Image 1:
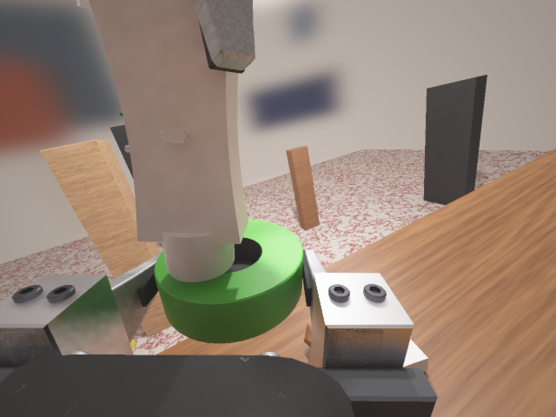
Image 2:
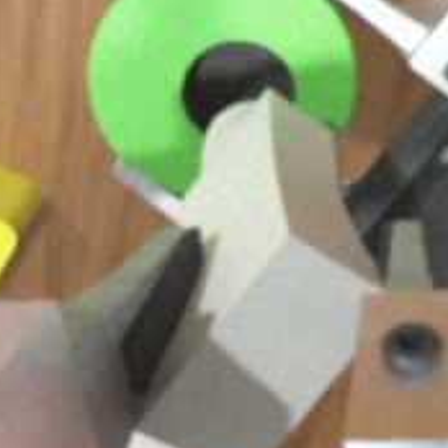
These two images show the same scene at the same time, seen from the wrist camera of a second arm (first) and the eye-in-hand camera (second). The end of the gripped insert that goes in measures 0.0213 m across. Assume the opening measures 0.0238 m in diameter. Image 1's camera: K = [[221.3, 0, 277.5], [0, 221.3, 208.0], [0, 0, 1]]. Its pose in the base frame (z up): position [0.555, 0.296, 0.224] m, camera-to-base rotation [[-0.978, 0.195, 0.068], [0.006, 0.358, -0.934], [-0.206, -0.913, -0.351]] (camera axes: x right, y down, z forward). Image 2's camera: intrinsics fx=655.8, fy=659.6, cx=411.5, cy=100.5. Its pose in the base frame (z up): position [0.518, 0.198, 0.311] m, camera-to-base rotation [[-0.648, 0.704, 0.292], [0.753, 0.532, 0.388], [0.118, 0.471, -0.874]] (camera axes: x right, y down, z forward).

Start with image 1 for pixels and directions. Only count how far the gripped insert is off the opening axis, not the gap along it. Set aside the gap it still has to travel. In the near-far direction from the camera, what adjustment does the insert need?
Move it farther from the camera.
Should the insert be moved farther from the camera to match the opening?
Yes
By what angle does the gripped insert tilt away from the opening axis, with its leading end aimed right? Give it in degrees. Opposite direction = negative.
-3
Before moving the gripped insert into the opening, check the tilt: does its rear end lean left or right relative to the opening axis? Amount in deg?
Right, 3°
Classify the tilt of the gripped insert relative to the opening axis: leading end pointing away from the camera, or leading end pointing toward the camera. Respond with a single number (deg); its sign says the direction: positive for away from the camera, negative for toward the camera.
-2
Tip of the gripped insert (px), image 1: (202, 262)
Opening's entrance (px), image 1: (230, 252)
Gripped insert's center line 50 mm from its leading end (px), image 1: (183, 96)
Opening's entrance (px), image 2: (239, 93)
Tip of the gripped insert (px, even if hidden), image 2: (255, 146)
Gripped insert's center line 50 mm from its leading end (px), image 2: (263, 267)
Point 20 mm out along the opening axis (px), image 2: (241, 129)
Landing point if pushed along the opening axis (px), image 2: (255, 142)
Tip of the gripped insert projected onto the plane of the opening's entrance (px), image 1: (203, 268)
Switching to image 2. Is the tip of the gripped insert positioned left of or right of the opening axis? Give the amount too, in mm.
Right, 2.6 mm
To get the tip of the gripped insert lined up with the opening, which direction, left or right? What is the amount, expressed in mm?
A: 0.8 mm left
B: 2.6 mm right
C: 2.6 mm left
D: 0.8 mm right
C
